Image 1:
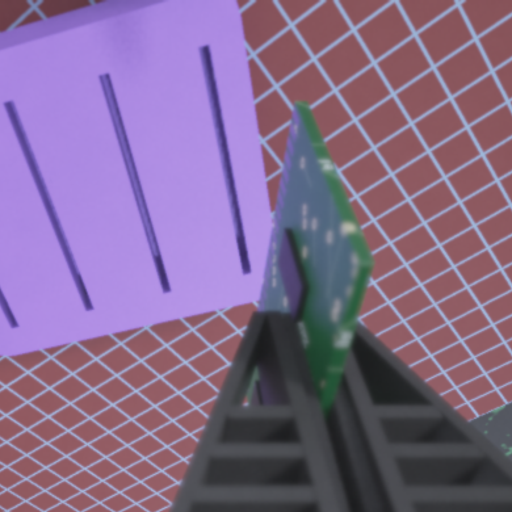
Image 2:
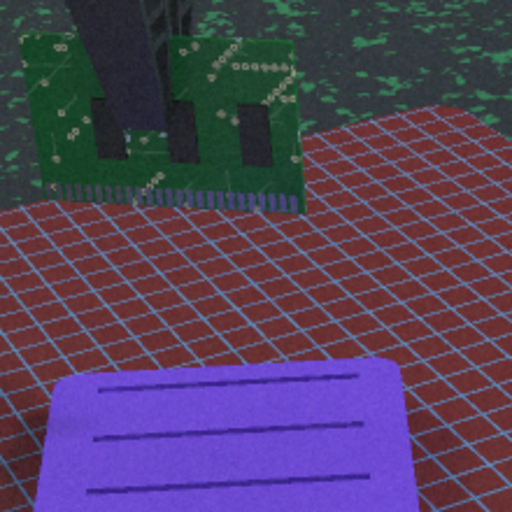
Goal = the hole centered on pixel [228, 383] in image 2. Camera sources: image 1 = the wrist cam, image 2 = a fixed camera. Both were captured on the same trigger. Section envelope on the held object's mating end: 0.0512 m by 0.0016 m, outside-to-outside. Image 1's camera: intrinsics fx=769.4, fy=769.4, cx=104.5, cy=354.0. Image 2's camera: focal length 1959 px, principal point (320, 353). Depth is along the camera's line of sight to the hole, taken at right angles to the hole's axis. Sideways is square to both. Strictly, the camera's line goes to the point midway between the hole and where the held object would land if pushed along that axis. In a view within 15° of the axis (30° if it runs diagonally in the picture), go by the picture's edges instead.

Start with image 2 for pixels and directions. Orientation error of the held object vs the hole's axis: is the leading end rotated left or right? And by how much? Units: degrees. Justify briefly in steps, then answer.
Leading end at (173, 205)
10 mm back along its center line: (168, 158)
If it were straight, that would be at (169, 157)
The difference has a component of 1.3 px left
At about 5.41 px/mm, that's 1.3 / 5.41 = 0.2 mm
Its tail end leans asin(0.2 / 10) = 1° that way, so its leading end points right
Final answer: Right, 1 deg
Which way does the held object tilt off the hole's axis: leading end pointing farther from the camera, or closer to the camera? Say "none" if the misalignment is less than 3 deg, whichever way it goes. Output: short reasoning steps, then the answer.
If it were straight, the held object would be seen about 64° from end-on
It's seen about 63° from end-on
Its tail end leans 64 - 63 = 1° closer to the camera, so its leading end points farther from the camera
Final answer: none
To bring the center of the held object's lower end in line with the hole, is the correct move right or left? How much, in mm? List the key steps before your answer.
Leading end at (173, 205), hole at (228, 383)
Gap along the axis ≈ 38.2 mm
Pushed straight in, it lands at (189, 379)
Its miss has a component of 38.5 px left
Scale that way ≈ 5.08 px/mm
Offset = 38.5 / 5.08 = 7.6 mm
Final answer: Right, 7.6 mm
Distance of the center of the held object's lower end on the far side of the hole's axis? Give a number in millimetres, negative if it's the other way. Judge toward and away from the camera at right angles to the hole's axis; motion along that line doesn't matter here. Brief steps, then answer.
Image 2: leading end at (173, 205), hole at (228, 383)
Image 1: leading end at (270, 263), hole at (228, 173)
Let g be the gap along the axis, d the offset away from image 2's camera, and s the offset to the right in image 2
s ≈ -7.6 mm
In image 2 it looks 34.0 mm out along the axis: 0.86 g + 0.52 d + 0.01 s = 34.0
In image 1 it looks 2.6 mm across the axis (right is positive): 1.0 d = 2.6
Solving: g = 38.1 mm, d = 2.6 mm
Final answer: +2.6
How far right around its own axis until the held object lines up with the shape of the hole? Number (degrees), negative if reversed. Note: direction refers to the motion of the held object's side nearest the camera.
+16
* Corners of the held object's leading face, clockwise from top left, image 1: (293, 104), (306, 104), (253, 380), (244, 380)
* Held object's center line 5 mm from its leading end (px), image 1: (276, 284)
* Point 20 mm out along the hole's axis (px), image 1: (244, 235)
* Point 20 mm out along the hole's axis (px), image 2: (221, 294)
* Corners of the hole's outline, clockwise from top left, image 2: (99, 387), (357, 373), (358, 378), (99, 392)
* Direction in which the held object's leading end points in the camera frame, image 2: [0.07, 0.85, 0.53]
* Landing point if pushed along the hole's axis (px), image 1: (233, 135)
